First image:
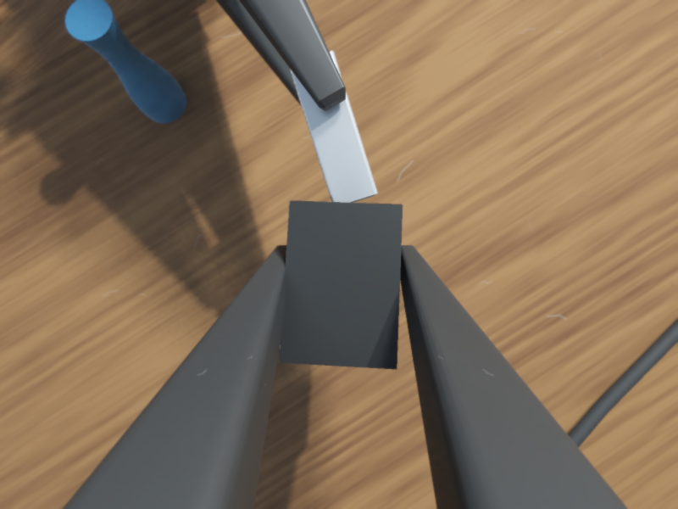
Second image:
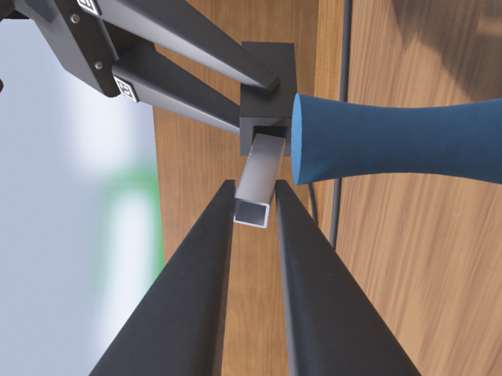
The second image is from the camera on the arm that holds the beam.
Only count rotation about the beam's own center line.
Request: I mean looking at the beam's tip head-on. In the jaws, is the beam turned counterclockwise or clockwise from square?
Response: Counterclockwise
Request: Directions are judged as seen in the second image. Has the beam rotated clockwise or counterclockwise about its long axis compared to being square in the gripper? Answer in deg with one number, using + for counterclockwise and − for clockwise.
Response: -4
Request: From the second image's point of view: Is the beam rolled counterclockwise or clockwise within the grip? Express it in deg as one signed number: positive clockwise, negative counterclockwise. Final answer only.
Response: 4
